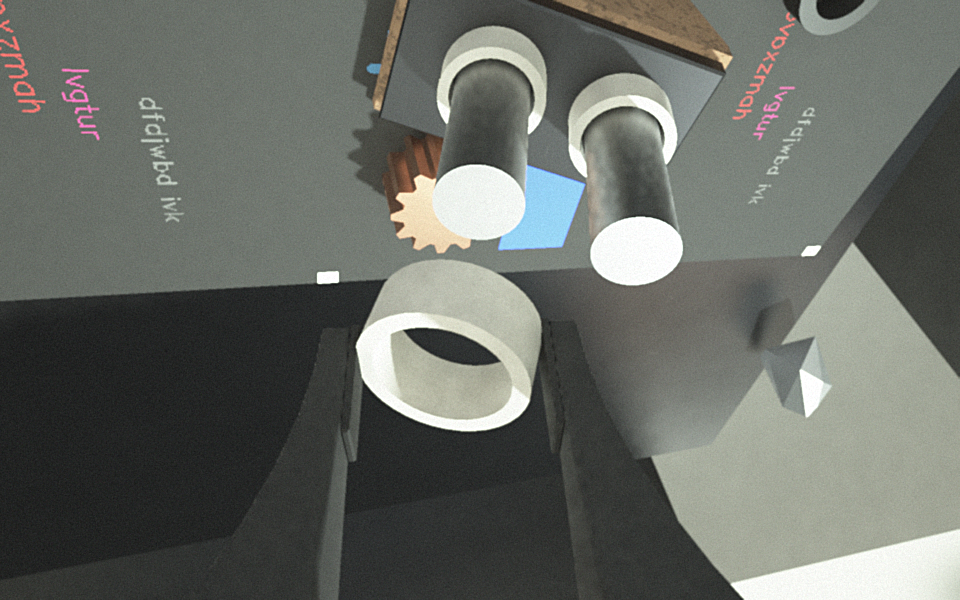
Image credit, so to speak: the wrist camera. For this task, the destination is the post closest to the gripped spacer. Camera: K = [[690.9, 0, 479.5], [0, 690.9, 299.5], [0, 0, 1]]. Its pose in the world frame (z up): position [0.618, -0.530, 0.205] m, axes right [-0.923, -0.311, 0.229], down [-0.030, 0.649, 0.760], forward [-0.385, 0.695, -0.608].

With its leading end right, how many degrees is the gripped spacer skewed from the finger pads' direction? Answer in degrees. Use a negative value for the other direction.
+15
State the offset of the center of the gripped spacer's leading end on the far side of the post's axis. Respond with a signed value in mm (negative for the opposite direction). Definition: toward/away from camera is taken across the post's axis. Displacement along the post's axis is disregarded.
-6.5
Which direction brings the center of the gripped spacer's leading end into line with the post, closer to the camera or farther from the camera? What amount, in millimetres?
Farther, 6.5 mm
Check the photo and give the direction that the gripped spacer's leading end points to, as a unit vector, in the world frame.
[-0.44, -0.04, -0.90]
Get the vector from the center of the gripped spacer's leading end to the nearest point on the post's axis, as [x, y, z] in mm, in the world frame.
[-2.1, 6.1, 0.7]
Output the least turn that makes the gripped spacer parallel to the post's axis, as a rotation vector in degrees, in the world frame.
[2, -8, -1]
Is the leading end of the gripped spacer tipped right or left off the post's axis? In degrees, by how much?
Right, 8°
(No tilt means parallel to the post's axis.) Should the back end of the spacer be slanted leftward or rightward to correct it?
It should be slanted rightward.
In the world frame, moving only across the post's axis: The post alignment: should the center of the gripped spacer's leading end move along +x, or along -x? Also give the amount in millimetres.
-x, 2.1 mm
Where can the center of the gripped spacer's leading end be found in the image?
[459, 322]
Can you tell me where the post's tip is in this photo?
[478, 204]
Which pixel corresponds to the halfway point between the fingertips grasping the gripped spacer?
[450, 337]
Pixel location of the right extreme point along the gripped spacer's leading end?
[541, 341]
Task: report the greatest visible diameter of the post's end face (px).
93 px
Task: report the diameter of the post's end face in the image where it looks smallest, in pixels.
74 px
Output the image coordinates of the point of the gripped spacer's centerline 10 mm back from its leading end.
[446, 361]
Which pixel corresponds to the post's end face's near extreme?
[483, 165]
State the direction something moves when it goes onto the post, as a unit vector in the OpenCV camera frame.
[0.07, -0.71, 0.70]
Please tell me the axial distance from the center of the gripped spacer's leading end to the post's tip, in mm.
45.3 mm
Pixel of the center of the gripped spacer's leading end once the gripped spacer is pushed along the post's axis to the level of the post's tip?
[477, 182]
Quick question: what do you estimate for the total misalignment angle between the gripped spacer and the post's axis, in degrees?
8°
